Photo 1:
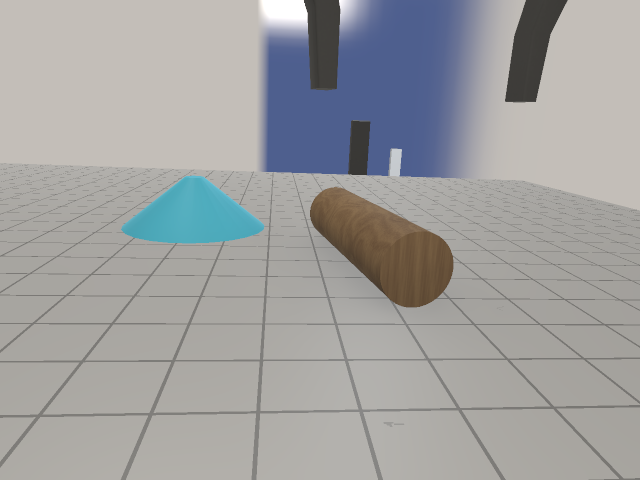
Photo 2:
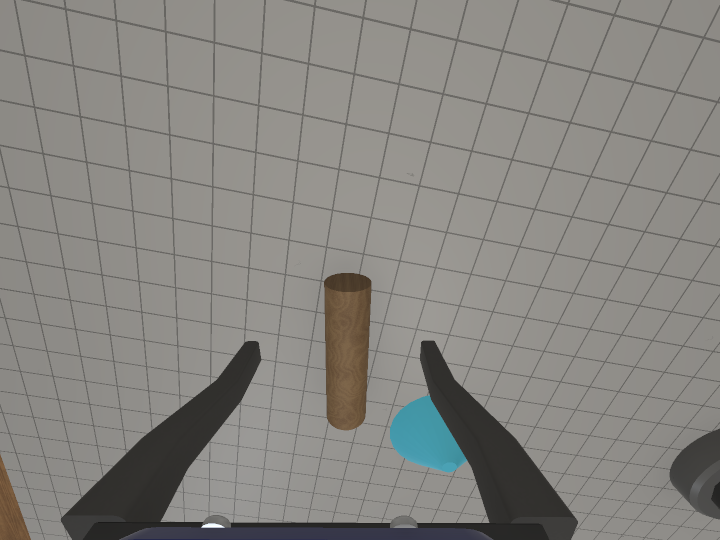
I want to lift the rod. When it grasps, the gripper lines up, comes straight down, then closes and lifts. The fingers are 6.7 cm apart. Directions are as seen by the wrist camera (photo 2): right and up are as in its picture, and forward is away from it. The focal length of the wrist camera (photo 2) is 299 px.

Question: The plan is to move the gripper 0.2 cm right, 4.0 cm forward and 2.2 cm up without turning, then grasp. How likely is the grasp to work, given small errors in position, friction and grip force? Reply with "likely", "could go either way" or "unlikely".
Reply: unlikely
